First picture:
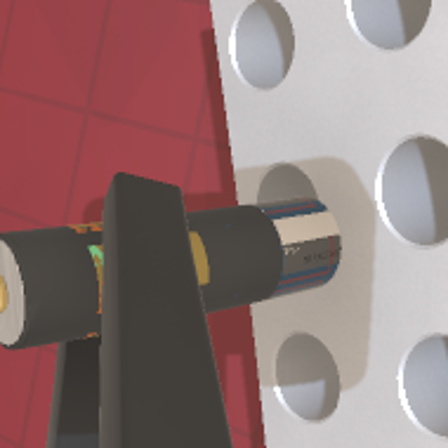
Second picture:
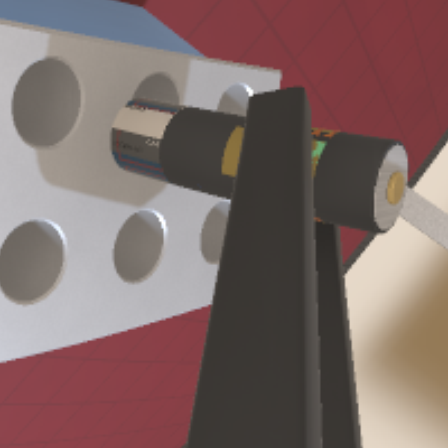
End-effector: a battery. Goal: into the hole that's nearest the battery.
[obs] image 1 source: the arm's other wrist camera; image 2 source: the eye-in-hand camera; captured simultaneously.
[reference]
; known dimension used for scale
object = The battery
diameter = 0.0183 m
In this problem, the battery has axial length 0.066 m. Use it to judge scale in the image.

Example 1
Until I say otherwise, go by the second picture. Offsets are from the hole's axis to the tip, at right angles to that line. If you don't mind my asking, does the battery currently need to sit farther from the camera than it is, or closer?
farther
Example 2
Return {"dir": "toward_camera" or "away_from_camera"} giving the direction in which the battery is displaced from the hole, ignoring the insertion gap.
{"dir": "toward_camera"}
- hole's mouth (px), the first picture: x=284, y=211
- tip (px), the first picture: x=308, y=242
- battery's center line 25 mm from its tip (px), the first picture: x=208, y=260
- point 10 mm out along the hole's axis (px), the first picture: x=247, y=216
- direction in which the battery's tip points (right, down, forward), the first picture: [0.85, 0.01, 0.53]
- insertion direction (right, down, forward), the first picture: [0.85, 0.01, 0.53]
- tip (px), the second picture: x=136, y=134
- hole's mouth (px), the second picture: x=157, y=111
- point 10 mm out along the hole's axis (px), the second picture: x=188, y=118
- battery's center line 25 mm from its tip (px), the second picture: x=220, y=154
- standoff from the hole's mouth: 0.2 mm
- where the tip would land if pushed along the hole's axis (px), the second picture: x=135, y=134
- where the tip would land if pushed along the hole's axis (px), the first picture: x=309, y=242
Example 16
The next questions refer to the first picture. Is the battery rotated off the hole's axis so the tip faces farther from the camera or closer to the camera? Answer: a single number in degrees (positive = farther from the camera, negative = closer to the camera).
0
